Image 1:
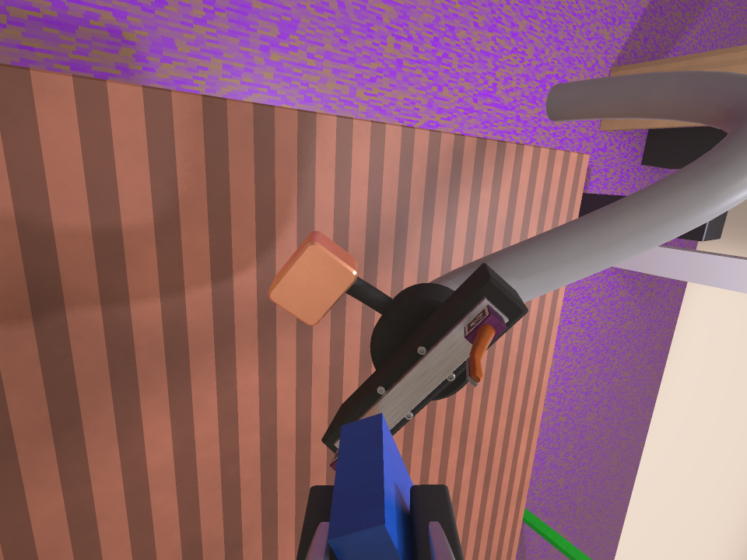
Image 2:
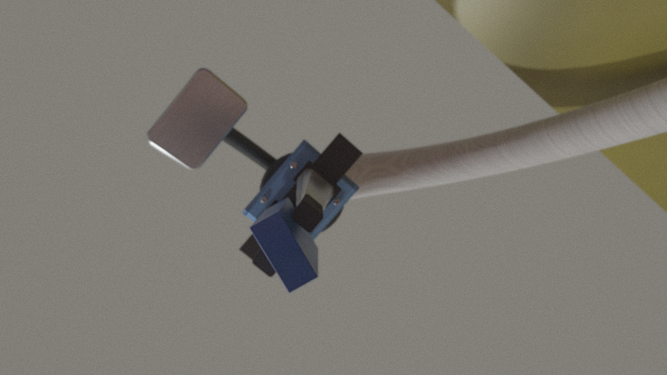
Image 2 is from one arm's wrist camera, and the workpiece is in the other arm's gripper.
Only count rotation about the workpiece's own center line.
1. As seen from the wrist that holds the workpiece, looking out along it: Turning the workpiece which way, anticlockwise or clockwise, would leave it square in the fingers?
clockwise
